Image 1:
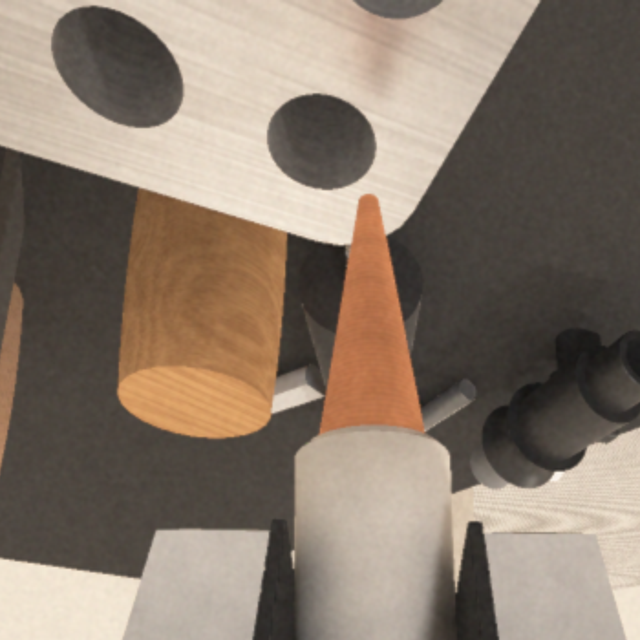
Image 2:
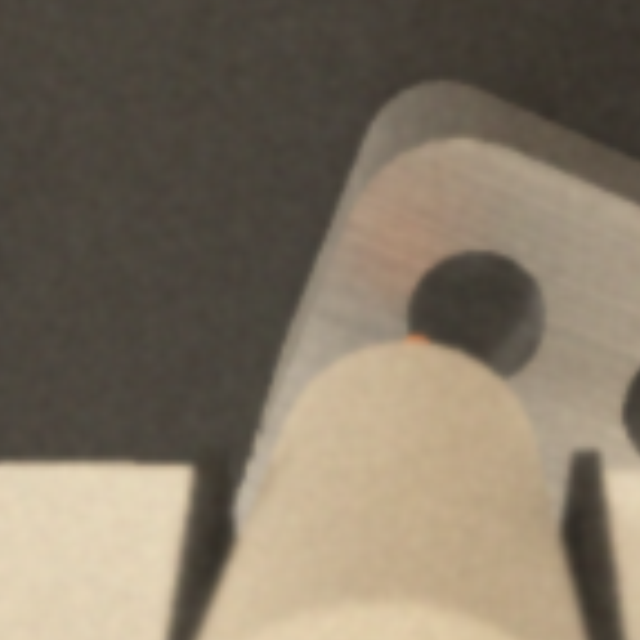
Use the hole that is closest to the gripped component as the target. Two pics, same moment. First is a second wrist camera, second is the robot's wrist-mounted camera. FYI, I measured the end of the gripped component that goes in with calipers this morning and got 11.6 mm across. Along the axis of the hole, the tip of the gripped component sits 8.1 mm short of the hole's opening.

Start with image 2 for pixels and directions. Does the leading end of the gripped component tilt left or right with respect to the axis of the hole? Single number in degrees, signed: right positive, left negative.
1

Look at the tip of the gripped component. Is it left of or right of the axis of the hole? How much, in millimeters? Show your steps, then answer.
Leading end at (415, 348), hole at (476, 320)
Gap along the axis ≈ 8.1 mm
Pushed straight in, it lands at (415, 321)
Its miss has a component of 61.2 px left
Scale that way ≈ 10.96 px/mm
Offset = 61.2 / 10.96 = 5.6 mm
Answer: left, 5.6 mm

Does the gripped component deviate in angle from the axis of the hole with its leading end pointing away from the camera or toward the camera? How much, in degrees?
away, 4°
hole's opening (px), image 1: (322, 145)
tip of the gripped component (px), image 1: (368, 201)
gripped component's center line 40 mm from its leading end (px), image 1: (373, 543)
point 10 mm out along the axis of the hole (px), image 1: (319, 215)
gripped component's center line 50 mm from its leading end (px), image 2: (398, 603)
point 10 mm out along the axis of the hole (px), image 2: (482, 353)
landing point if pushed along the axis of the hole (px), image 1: (369, 144)
